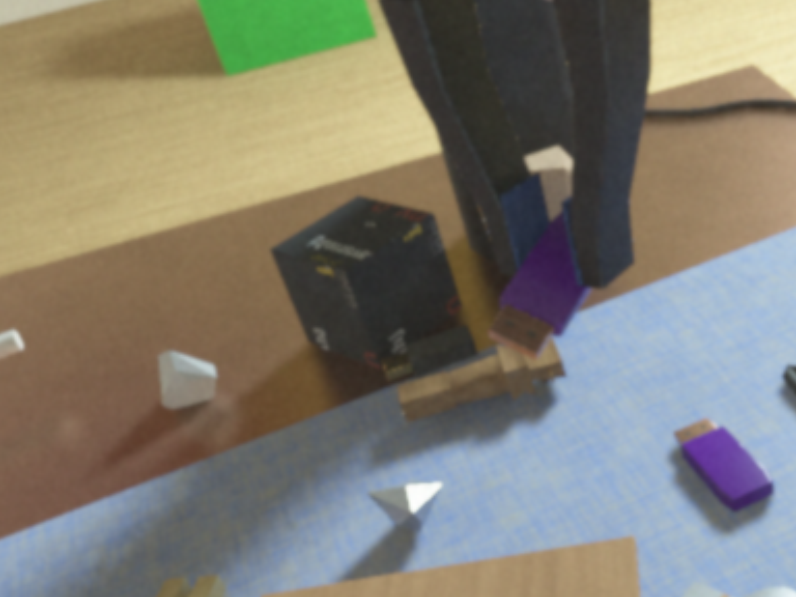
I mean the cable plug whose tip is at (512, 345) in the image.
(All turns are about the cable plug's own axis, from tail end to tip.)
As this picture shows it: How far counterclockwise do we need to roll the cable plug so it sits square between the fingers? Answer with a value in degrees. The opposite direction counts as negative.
27

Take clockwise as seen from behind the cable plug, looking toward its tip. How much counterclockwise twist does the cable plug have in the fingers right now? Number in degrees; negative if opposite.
27
